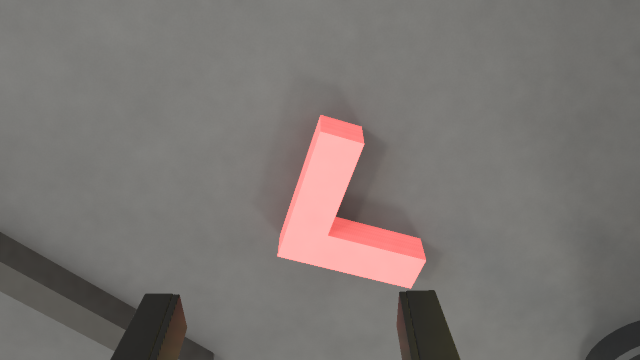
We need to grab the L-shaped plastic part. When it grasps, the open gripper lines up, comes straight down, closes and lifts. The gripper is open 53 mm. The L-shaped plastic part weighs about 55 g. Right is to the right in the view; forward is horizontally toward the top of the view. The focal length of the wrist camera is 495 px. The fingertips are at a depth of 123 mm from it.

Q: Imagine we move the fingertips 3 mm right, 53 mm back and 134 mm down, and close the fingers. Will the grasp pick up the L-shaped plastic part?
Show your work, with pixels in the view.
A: Open fingertips: (263, 196) and (362, 195)
Their height above the table: 11 mm
Way in: clear.
The fingers overlap it by 8 mm from their tips.
Width at the pads: 25 mm
Once gripped, the pads press on it about 5° from head-on.
Weight: about 55 g
Center of mass: (340, 219), 21 mm horizontally from the middle of where it's gripped
The pads can hold that.
Answer: Yes

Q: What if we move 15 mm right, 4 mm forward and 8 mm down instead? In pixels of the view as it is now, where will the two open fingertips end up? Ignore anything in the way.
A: (248, 277) and (454, 274)

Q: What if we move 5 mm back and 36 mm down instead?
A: (213, 237) and (381, 234)

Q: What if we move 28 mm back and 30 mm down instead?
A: (217, 303) and (379, 301)

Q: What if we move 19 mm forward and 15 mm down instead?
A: (187, 215) and (396, 212)

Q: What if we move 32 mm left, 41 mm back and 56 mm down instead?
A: (151, 278) and (287, 276)

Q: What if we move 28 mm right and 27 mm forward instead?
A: (292, 223) and (534, 220)
